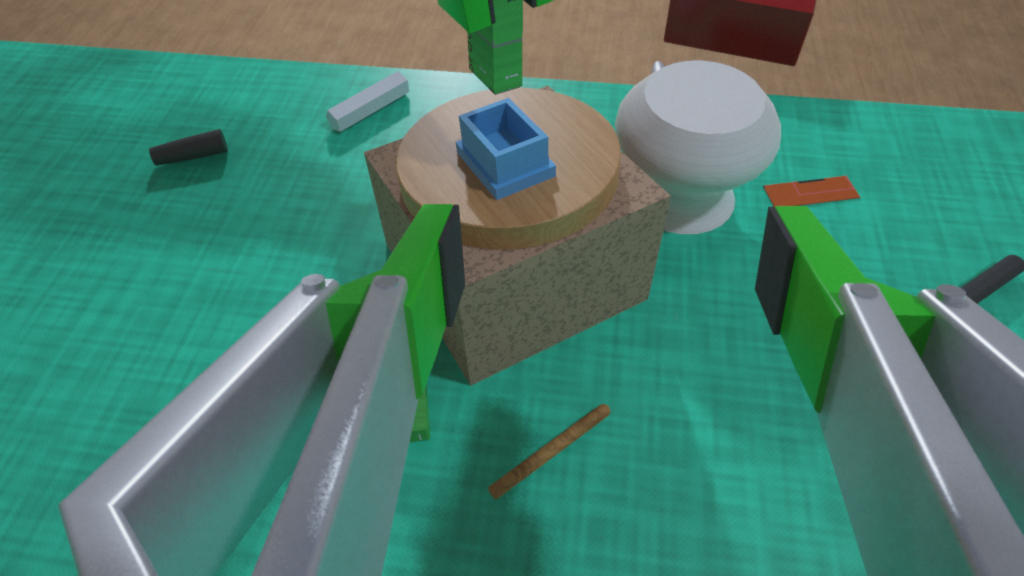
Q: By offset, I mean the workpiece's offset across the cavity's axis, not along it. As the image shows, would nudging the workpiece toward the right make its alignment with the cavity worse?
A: No

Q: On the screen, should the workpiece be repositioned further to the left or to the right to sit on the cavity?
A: It should be repositioned further to the right.

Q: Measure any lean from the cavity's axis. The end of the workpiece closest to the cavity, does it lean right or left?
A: It leans left.

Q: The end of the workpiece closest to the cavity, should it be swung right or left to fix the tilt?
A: It should be swung right.
